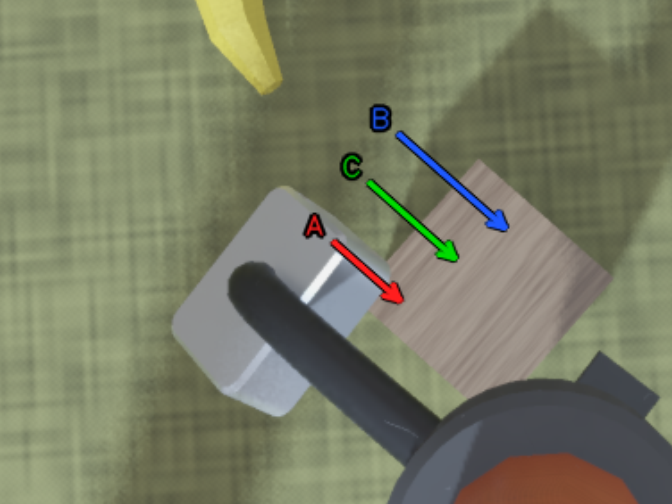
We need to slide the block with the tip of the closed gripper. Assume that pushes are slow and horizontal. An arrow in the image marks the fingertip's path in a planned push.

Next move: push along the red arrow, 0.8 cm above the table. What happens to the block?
It slides, and turns counterclockwise by about 10° (seen from above).
